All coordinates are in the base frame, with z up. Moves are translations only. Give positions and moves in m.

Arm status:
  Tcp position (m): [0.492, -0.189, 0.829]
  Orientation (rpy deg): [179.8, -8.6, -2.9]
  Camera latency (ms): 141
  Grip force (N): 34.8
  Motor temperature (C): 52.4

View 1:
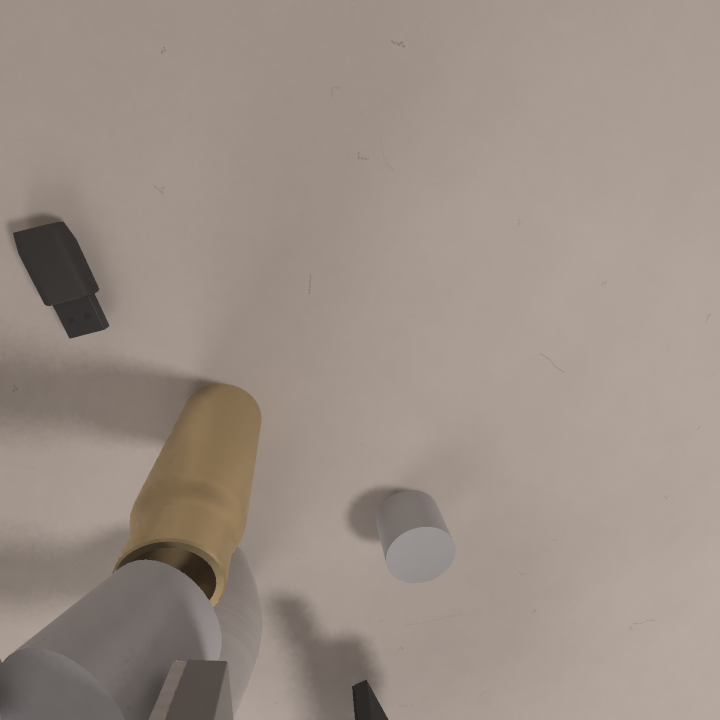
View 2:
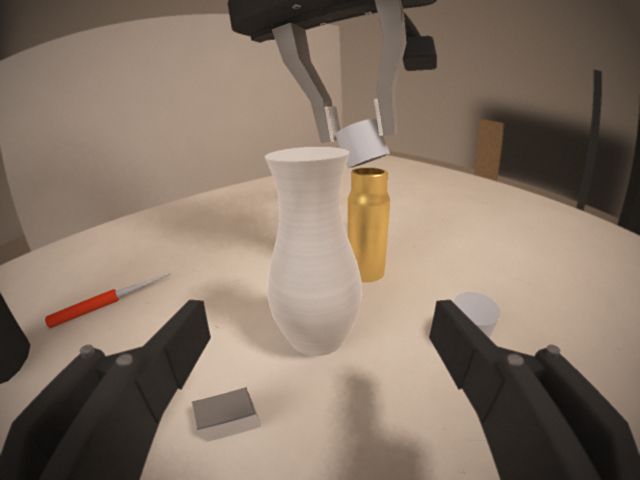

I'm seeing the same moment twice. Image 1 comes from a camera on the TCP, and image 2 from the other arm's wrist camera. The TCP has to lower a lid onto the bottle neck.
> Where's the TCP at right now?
[0.492, -0.189, 0.829]
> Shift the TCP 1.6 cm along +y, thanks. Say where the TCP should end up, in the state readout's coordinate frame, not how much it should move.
[0.492, -0.173, 0.829]
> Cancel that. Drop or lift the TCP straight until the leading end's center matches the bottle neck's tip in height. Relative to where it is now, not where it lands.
[0.000, 0.000, -0.007]
